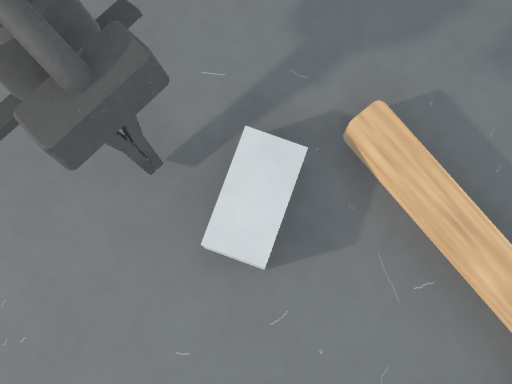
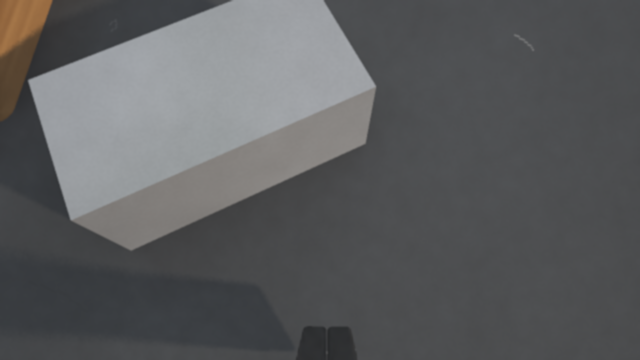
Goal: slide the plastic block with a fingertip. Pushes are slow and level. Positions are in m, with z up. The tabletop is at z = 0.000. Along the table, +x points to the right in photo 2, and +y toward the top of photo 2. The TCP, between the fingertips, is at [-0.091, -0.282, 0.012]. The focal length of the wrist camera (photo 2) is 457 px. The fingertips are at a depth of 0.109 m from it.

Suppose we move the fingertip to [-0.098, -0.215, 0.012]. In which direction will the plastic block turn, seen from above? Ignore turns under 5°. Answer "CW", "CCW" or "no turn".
CCW
